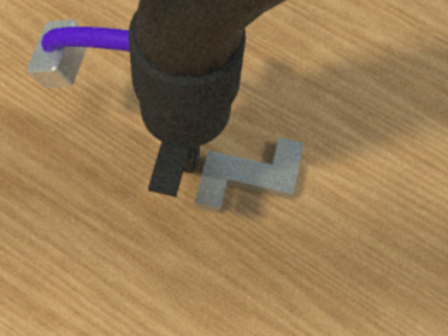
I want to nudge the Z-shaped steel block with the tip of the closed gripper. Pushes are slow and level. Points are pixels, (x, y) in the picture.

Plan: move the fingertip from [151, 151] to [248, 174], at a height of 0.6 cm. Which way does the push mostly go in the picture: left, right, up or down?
right

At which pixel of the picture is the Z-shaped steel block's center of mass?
[249, 174]

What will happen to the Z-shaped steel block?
It slides along with almost no turn.
